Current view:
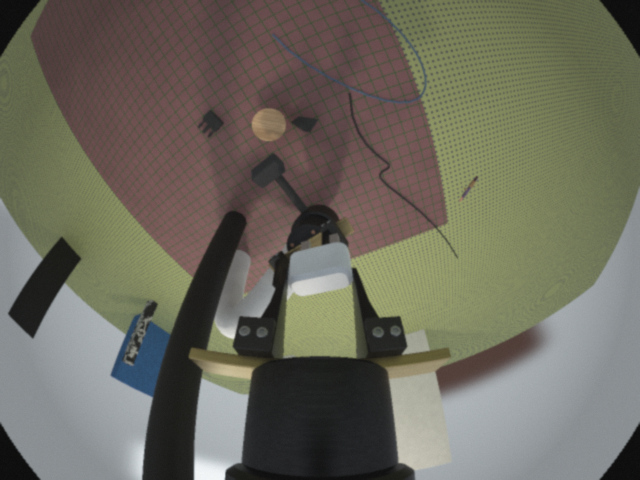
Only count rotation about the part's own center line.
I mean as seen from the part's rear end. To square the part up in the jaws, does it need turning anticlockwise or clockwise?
Clockwise
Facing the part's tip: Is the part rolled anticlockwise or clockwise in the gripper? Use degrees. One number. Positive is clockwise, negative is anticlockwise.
17.8
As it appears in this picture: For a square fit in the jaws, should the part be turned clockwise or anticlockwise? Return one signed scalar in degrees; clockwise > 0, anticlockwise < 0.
17.8
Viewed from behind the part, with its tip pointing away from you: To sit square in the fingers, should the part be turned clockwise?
Yes
